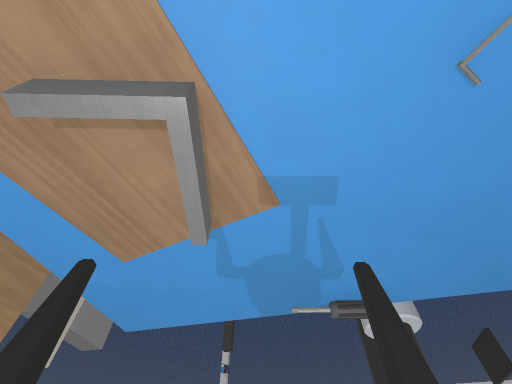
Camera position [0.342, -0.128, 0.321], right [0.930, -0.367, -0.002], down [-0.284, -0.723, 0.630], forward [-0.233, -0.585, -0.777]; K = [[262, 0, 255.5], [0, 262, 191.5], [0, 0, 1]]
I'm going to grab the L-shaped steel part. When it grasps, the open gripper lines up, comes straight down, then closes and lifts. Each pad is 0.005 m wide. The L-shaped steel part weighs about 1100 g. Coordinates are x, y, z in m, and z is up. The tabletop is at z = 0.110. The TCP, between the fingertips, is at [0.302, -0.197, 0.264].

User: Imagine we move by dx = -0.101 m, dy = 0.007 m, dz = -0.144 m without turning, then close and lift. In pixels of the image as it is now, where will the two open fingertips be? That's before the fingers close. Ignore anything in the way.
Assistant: [76, 142] and [184, 143]

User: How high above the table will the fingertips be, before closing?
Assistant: 0.010 m

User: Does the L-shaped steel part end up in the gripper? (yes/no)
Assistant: no

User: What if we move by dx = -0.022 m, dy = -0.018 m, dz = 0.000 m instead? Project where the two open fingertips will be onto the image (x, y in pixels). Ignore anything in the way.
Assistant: [86, 299] and [307, 301]

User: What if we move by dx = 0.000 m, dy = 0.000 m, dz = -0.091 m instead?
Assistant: [164, 140] and [312, 142]

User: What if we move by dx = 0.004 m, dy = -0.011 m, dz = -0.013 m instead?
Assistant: [136, 248] and [358, 251]

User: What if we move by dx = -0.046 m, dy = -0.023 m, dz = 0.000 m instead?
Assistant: [50, 314] and [256, 316]
